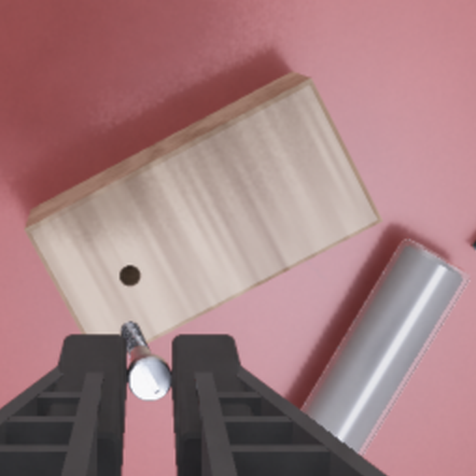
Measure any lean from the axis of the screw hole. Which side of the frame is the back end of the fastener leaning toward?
Right
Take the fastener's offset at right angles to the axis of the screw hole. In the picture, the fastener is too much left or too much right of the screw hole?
Too much left
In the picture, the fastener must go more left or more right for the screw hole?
More right
